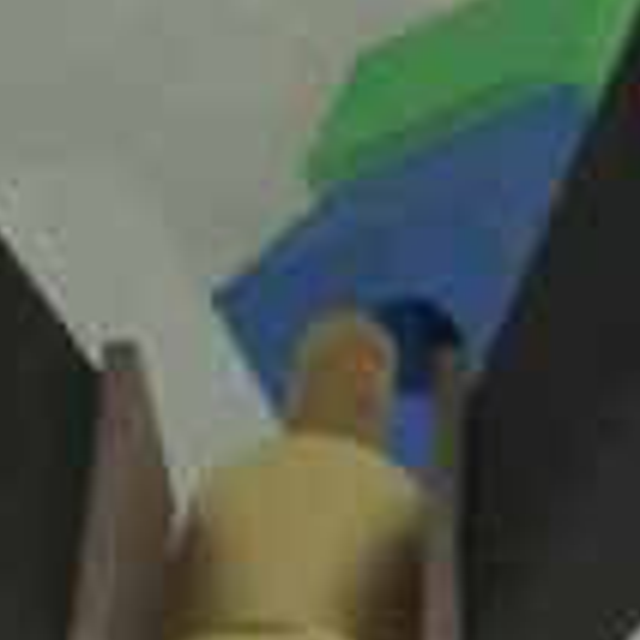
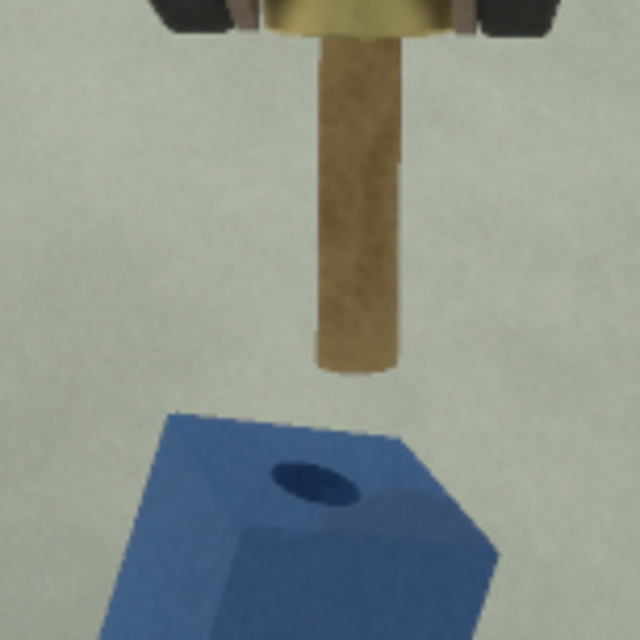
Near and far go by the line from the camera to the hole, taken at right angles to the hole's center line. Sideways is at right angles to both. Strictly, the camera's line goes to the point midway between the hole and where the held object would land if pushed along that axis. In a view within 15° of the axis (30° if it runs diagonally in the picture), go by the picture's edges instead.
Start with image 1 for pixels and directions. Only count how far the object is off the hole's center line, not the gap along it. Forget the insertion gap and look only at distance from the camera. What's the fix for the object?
Move it away from the camera.
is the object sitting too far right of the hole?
no
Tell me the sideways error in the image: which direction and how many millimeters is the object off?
Left, 3.6 mm
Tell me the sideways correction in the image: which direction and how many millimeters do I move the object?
Right, 3.6 mm
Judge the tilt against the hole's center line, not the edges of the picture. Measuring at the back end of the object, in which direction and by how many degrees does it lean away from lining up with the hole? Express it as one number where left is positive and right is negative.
-13°
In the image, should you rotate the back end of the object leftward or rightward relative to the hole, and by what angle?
Leftward, 13°
